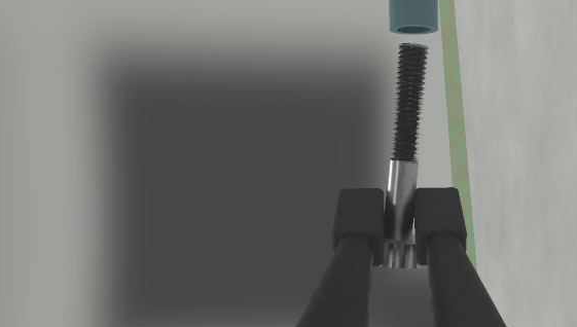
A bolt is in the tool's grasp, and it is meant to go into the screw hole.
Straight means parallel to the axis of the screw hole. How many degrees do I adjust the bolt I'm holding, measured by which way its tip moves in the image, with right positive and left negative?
-6°

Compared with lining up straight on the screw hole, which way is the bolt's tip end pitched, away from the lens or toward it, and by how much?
Toward the lens, 3°

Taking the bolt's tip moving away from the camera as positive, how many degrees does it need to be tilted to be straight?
3°

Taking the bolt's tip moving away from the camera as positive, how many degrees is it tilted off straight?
-3°
